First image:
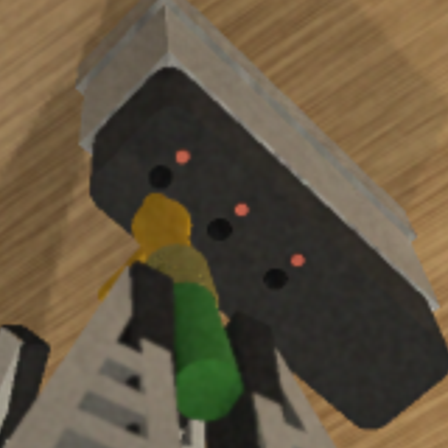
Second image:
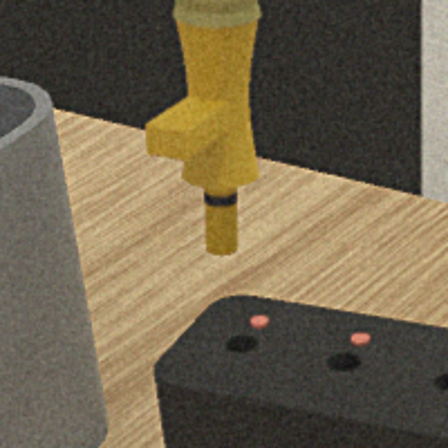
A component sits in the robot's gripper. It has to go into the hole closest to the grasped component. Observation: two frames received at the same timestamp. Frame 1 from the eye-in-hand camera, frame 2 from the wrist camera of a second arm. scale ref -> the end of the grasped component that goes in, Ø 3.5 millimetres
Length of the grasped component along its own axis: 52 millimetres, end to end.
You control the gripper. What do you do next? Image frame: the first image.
Swing the component's tail end 5° left, pivoting on its tip. Shift the component 0.9 mm right and 0.7 mm away from the camera. Then guide it straight in.
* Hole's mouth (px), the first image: x=160, y=177
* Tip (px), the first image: x=155, y=203
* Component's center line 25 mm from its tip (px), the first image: x=176, y=279
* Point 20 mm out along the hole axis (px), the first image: x=163, y=233
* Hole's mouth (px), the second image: x=241, y=343
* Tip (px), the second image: x=222, y=249
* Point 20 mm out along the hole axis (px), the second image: x=224, y=173
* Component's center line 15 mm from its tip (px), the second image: x=219, y=107
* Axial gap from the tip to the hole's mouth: 11.4 mm
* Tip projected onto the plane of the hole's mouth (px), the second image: x=231, y=342
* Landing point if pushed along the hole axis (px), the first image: x=154, y=173

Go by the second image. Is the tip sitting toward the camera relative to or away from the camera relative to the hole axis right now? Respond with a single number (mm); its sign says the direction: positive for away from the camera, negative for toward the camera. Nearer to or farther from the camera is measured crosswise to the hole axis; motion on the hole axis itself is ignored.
+0.4

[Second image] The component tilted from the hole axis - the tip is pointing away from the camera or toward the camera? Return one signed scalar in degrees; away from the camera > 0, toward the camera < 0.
-3

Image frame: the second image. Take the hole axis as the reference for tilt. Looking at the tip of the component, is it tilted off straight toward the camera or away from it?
Toward
